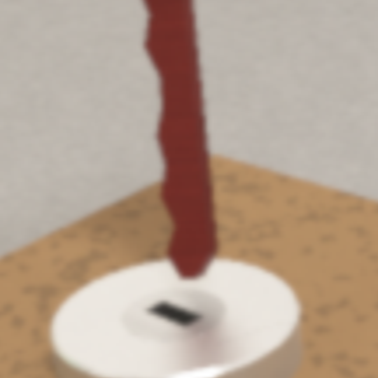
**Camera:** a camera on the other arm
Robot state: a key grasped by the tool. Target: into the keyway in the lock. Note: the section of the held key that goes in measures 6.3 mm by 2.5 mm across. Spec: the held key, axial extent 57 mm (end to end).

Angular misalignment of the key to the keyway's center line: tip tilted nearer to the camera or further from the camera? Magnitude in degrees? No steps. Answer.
17° nearer

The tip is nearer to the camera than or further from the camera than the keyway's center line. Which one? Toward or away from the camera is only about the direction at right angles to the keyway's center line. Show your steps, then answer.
Tip at x=192, y=278, keyway at x=173, y=314
Gap along the axis ≈ 2.1 mm
Pushed straight in, it lands at x=194, y=293
Its miss has a component of 17.9 px further from the camera
Scale that way ≈ 4.01 px/mm
Offset = 17.9 / 4.01 = 4.5 mm
So: Further
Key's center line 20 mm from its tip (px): x=175, y=107
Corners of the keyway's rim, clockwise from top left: x=143, y=311, x=162, y=300, x=204, y=317, x=185, y=328
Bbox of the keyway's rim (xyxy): [143, 300, 204, 328]
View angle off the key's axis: 80°
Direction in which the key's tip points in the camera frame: [0.11, 0.98, 0.16]
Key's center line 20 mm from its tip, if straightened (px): x=174, y=119
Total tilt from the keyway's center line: 17°
